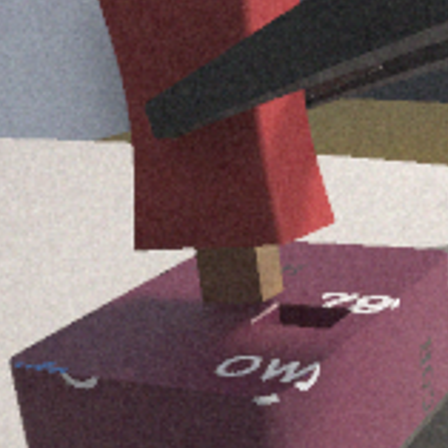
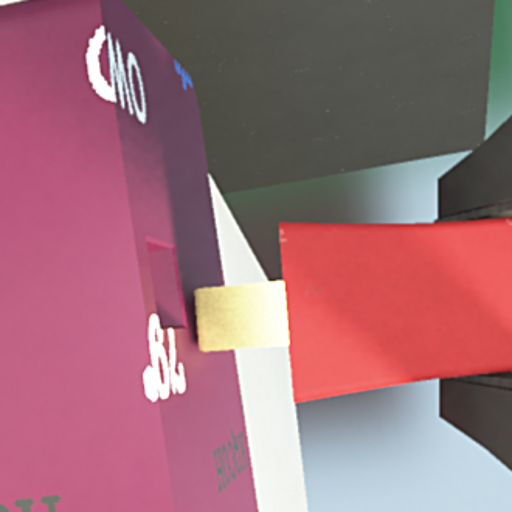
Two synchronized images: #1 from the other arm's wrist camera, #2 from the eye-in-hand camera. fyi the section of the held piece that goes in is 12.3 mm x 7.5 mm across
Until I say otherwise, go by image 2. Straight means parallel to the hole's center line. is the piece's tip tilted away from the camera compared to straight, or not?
no
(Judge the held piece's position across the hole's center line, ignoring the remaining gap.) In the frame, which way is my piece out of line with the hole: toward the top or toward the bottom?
bottom
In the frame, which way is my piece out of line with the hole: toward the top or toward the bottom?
bottom
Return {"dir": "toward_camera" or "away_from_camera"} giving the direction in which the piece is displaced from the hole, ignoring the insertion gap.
{"dir": "away_from_camera"}
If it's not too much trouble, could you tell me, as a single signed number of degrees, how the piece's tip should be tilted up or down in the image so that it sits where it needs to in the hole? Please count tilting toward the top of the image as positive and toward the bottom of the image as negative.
-4°
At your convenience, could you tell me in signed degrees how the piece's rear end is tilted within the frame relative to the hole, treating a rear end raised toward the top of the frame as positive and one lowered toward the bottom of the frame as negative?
-4°
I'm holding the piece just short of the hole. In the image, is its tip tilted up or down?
Up
